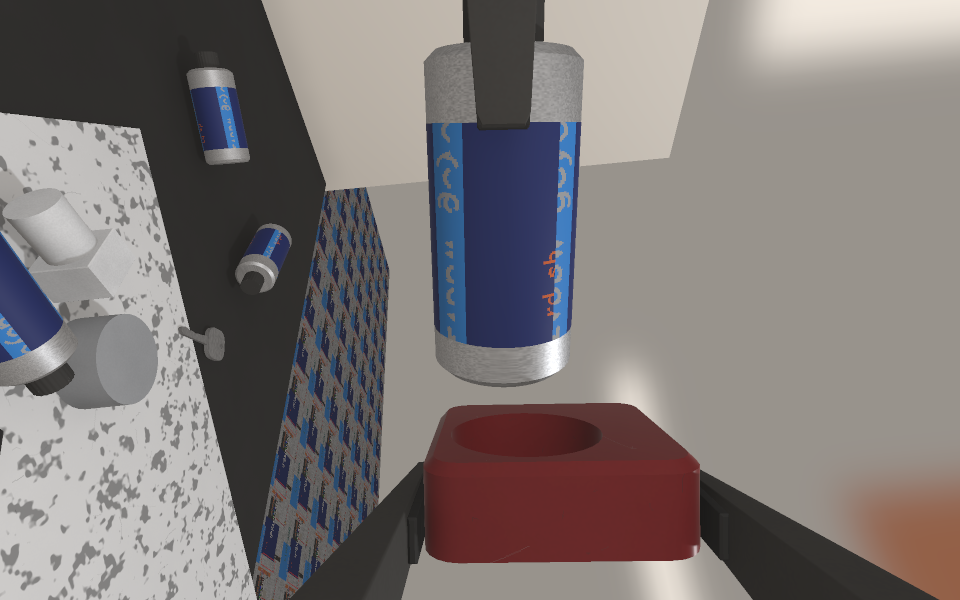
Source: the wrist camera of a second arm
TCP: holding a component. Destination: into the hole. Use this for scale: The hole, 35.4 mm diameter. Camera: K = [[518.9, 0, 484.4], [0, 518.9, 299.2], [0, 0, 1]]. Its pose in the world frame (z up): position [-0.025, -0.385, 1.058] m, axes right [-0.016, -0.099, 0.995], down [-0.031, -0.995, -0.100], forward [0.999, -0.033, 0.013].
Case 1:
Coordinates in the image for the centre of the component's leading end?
(502, 359)
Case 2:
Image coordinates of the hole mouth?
(525, 431)
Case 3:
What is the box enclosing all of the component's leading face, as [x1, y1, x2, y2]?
[444, 337, 560, 387]
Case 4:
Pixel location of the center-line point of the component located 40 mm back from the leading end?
(502, 187)
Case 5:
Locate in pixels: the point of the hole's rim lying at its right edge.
(601, 431)
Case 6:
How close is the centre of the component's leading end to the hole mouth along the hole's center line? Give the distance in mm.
17.2 mm
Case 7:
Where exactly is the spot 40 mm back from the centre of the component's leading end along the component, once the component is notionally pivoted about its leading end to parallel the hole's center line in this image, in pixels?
(499, 189)
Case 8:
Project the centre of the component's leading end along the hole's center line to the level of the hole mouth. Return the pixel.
(503, 432)
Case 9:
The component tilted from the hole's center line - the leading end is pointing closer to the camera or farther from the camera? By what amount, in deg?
farther, 17 deg
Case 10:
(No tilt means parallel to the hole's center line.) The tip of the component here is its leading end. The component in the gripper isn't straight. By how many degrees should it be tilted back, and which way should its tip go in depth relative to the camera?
17°, tip toward the camera
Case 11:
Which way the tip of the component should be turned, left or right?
It should be turned to the right.
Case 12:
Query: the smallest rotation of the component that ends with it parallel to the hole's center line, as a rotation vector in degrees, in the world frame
[0, 1, -17]
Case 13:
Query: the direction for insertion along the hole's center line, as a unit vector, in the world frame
[0.00, -1.00, -0.08]
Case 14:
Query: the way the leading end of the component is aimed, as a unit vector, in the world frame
[0.29, -0.95, -0.08]
